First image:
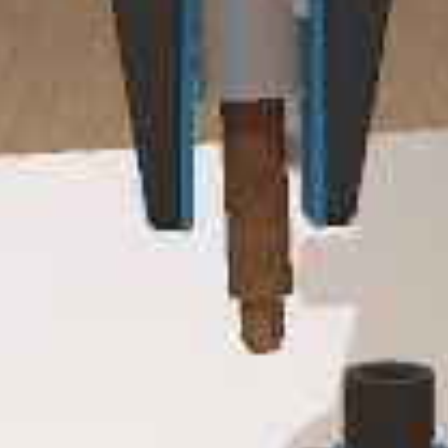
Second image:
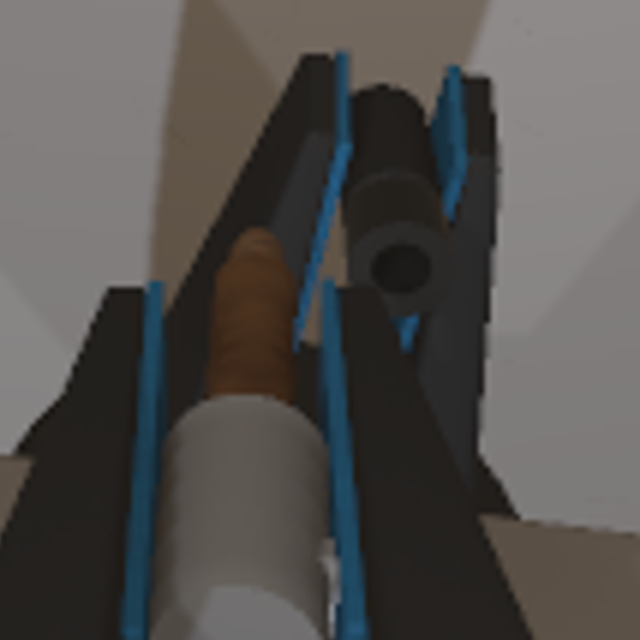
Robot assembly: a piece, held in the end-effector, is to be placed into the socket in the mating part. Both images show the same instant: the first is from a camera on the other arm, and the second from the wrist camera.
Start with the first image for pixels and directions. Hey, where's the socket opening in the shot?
[387, 372]
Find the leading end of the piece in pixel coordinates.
[263, 349]
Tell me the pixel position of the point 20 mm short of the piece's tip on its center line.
[254, 157]
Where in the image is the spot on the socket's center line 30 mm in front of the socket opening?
[386, 80]
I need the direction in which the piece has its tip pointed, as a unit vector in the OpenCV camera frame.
[0.05, 1.00, -0.03]
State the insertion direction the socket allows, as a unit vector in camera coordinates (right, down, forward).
[0.00, 1.00, -0.03]
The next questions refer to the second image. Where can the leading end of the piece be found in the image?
[257, 244]
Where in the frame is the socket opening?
[401, 270]
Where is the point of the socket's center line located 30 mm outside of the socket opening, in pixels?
[441, 534]
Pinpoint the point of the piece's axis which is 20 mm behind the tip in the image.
[249, 405]
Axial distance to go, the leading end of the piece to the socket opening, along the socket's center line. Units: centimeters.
0.2 cm
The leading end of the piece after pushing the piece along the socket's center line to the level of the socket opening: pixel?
[257, 231]
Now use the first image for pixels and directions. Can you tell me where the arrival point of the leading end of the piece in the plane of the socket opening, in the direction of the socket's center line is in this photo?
[263, 368]
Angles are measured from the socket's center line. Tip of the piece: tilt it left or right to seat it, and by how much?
Left by 3°
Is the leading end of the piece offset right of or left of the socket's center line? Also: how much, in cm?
1.3 cm left
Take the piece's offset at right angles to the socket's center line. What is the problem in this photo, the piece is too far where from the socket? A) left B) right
A
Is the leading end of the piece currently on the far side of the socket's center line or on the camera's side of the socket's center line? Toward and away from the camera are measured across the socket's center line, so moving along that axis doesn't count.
Far side
